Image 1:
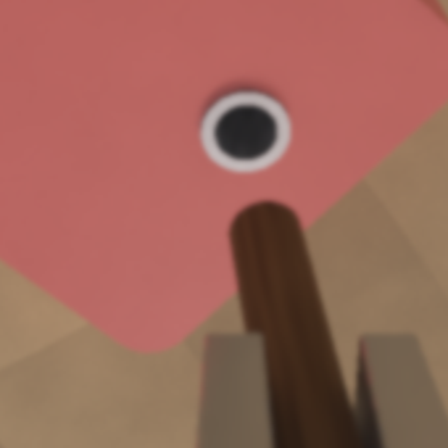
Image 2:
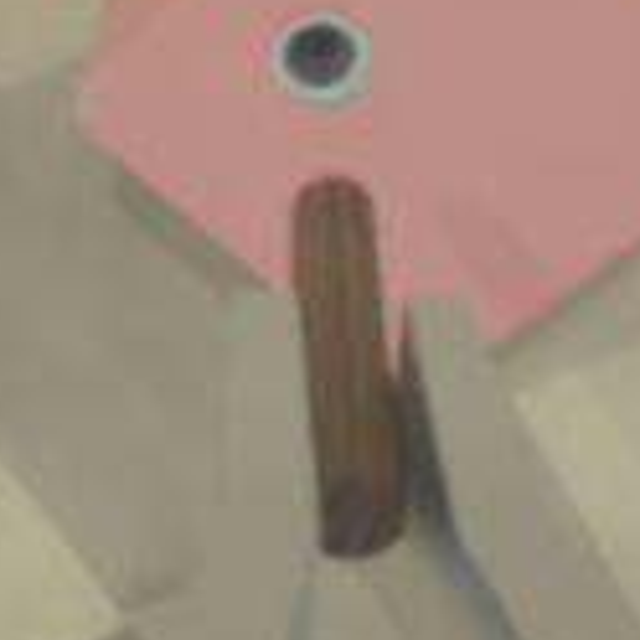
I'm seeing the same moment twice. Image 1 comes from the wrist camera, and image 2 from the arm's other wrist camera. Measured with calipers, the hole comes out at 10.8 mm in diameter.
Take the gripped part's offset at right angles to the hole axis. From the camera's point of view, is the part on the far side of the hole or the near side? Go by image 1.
The near side

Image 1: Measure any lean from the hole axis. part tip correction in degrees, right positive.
2
